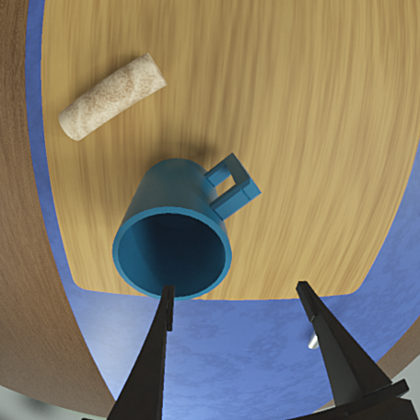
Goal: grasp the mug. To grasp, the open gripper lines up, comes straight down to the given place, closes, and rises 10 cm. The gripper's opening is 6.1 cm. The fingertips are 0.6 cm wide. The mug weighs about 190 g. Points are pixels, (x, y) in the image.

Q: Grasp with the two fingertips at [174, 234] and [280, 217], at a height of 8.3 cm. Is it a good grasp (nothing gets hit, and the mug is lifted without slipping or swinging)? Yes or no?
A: Yes
